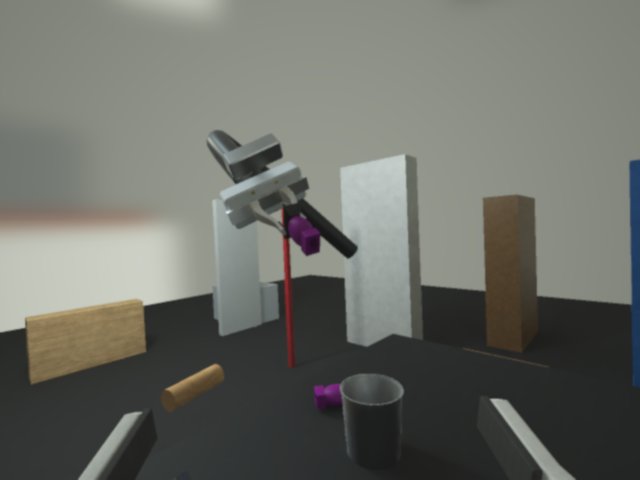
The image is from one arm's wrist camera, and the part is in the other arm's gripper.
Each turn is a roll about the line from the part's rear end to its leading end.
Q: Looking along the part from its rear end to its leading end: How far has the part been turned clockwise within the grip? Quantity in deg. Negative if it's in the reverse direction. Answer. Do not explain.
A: -14.2
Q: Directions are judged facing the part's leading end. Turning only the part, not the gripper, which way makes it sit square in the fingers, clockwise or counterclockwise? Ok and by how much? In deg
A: 14.2° counterclockwise
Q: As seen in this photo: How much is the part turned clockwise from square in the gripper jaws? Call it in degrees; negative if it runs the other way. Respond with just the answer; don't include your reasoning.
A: +14.2
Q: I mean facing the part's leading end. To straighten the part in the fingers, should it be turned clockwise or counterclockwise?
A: counterclockwise
